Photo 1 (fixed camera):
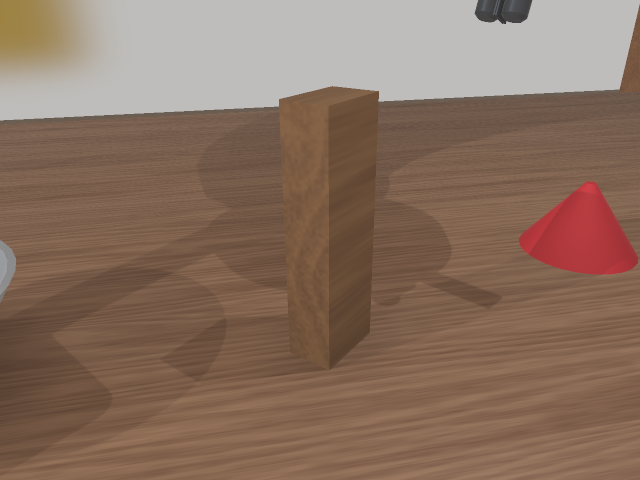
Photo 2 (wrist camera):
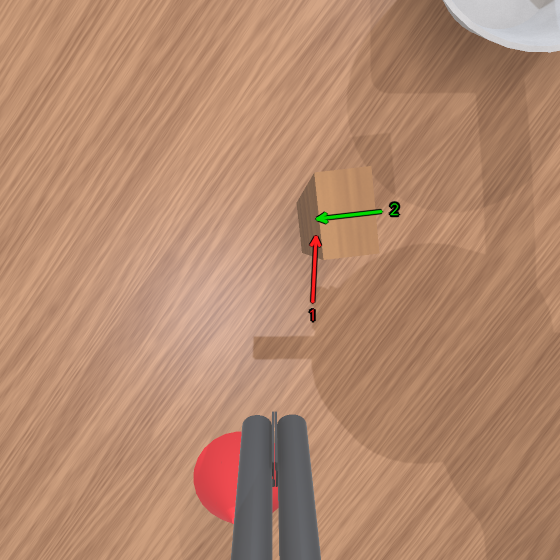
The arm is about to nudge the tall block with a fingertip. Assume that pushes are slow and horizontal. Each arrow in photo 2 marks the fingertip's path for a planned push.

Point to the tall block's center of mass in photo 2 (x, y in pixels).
[327, 221]
